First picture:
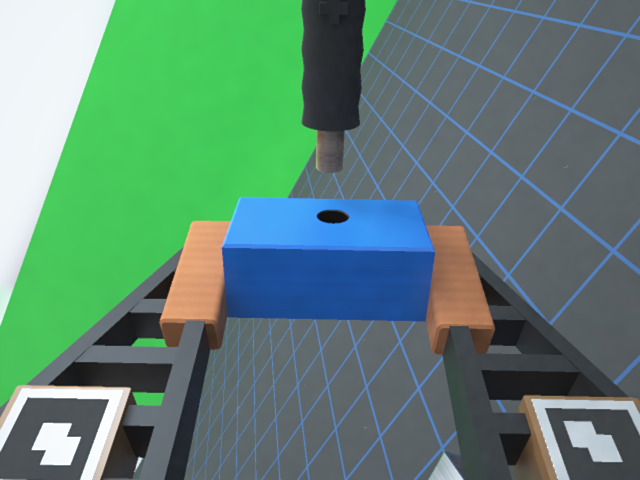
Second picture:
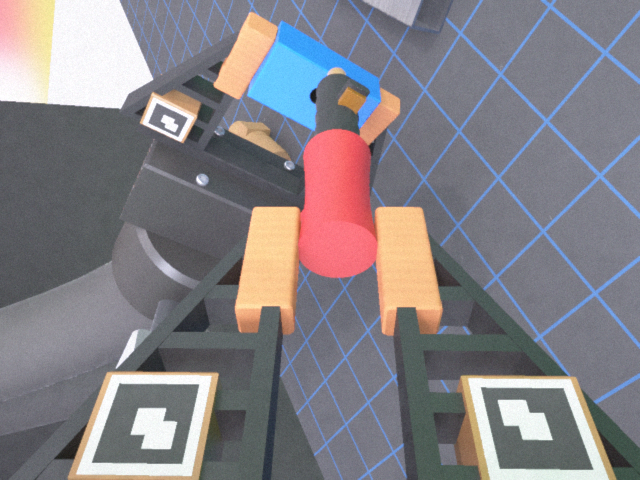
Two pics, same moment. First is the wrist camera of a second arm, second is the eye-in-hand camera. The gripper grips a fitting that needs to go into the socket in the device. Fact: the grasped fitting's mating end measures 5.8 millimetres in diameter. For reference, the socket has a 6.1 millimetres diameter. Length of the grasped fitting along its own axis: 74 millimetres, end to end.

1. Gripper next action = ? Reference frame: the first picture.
Move the fitting 1.0 mm to the right and 11.5 mm toward the viewer. Then guide it straight in.
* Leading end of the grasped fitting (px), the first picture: (329,168)
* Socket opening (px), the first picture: (332,216)
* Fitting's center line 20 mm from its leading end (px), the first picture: (331,71)
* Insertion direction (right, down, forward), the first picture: [-0.01, 0.88, 0.48]
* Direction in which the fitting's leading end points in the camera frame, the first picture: [-0.01, 0.88, 0.48]
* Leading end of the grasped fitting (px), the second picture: (336,75)
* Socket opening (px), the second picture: (319,96)
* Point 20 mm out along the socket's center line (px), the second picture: (318,131)
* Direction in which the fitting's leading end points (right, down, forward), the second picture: [0.02, -0.71, 0.71]
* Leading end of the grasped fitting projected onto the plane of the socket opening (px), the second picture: (336,66)
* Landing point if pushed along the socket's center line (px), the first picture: (328,193)

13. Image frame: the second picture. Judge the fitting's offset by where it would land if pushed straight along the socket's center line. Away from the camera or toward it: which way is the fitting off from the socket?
toward

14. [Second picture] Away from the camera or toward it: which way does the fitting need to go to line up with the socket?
away
